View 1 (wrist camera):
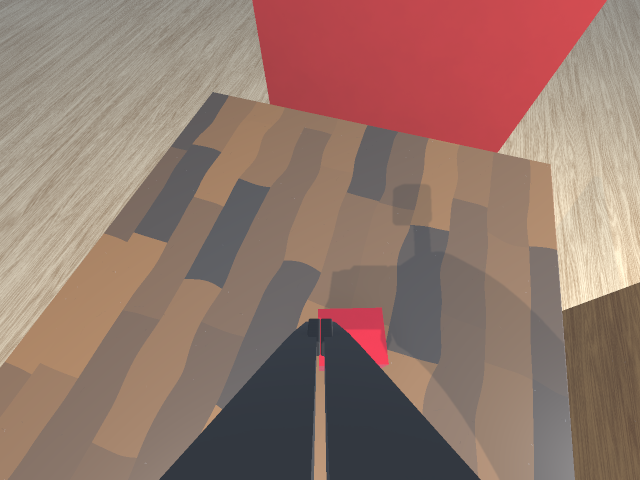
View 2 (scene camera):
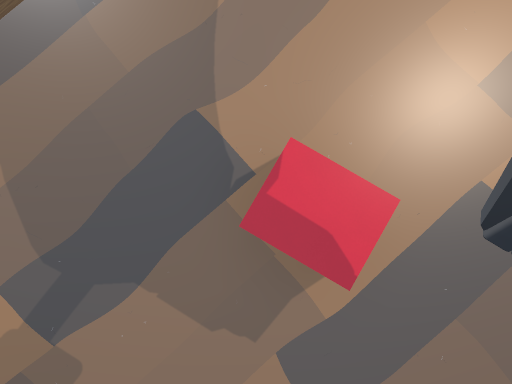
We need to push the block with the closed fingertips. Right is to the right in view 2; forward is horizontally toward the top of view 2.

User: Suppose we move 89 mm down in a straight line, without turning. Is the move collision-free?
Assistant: No
